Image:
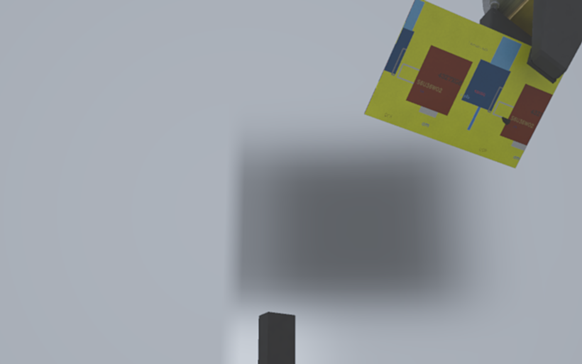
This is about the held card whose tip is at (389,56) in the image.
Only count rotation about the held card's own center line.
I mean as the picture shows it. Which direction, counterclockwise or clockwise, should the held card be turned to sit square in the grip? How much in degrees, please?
Clockwise, 32°
